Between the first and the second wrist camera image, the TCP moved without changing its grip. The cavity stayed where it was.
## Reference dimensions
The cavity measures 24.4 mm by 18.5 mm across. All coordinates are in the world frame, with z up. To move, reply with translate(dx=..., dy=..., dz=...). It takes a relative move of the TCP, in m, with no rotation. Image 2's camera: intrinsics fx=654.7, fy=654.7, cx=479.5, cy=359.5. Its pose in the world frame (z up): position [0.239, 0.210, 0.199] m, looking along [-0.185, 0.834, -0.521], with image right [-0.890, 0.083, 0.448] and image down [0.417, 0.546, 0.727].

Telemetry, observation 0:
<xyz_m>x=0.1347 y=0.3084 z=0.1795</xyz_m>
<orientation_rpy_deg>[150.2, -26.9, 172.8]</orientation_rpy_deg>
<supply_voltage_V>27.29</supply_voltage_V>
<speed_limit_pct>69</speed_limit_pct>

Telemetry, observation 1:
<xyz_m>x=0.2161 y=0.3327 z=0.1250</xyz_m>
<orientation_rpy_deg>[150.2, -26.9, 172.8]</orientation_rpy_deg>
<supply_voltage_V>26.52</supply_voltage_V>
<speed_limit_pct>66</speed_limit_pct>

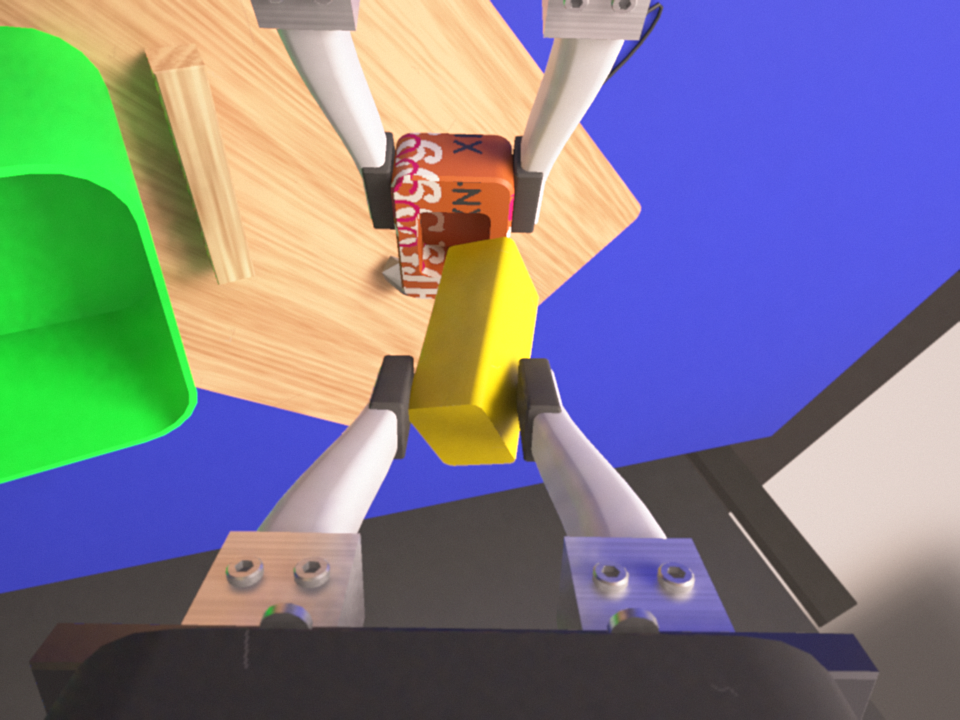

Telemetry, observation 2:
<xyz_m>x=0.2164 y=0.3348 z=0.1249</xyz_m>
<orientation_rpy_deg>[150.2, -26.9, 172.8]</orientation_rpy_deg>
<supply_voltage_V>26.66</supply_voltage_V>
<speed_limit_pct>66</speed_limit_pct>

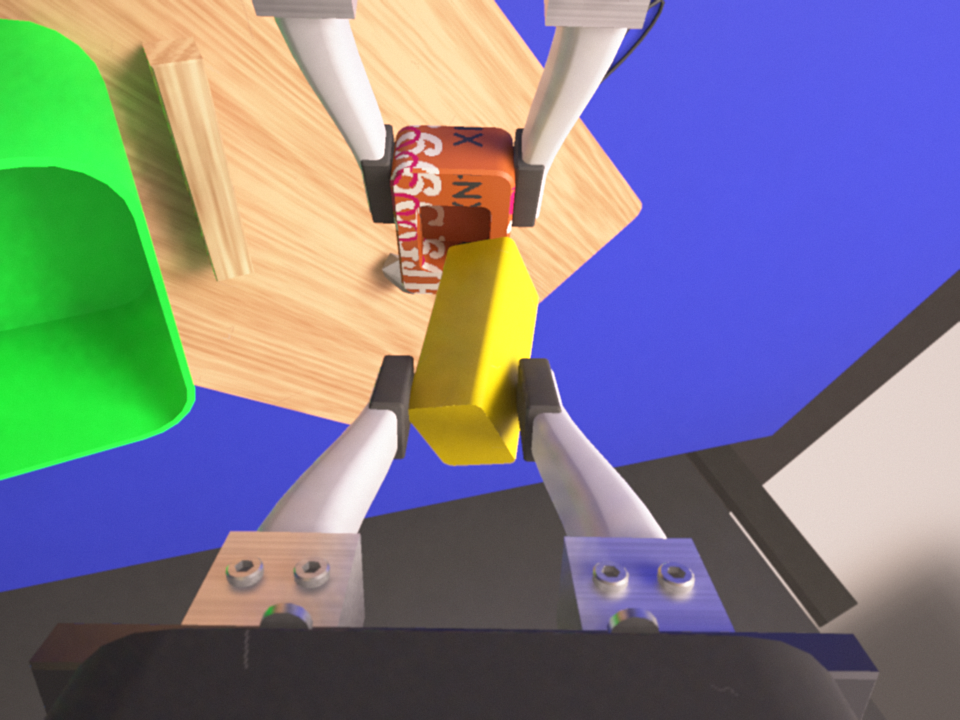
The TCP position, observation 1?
x=0.2161 y=0.3327 z=0.1250
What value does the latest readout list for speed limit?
66%
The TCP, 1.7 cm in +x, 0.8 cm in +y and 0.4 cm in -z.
translate(dx=0.0170, dy=0.0080, dz=-0.0040)
